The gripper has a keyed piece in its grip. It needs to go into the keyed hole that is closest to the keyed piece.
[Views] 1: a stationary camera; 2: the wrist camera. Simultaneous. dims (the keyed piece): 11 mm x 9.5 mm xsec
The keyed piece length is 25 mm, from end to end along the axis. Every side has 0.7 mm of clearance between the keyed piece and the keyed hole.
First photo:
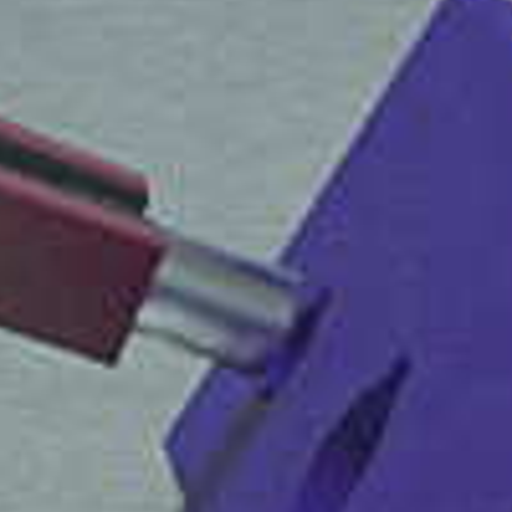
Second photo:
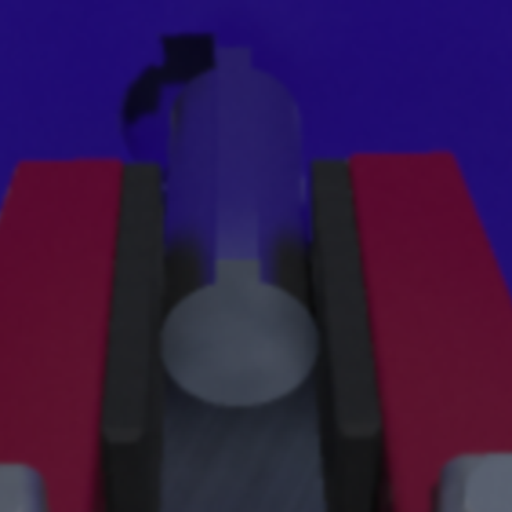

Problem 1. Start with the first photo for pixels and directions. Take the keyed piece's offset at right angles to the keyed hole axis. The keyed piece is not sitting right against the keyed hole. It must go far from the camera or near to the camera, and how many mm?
Far from the camera, by 3.4 mm.
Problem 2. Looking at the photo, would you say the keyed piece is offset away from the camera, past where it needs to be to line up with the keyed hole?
No
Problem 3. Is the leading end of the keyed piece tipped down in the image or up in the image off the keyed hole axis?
Up
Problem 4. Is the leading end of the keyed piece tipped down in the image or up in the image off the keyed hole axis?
Up
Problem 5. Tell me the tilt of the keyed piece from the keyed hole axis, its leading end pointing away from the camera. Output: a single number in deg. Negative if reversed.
-2
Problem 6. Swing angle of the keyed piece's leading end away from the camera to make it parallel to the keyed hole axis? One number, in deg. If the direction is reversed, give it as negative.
2
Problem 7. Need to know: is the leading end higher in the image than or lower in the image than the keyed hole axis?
Higher
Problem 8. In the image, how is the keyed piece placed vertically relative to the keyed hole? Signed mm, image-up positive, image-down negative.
+0.7 mm
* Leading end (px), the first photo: (275, 334)
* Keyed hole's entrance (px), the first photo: (289, 350)
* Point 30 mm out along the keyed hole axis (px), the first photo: (33, 201)
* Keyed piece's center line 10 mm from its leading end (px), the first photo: (182, 299)
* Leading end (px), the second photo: (234, 122)
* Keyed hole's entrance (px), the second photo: (192, 124)
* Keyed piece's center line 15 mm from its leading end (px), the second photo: (237, 244)
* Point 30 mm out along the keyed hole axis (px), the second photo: (182, 325)
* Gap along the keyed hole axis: 2.9 mm
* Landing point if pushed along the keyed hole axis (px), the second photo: (234, 107)
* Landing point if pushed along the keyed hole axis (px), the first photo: (300, 349)
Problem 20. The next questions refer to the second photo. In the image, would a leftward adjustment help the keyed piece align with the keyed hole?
Yes
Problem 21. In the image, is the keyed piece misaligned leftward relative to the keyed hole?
No
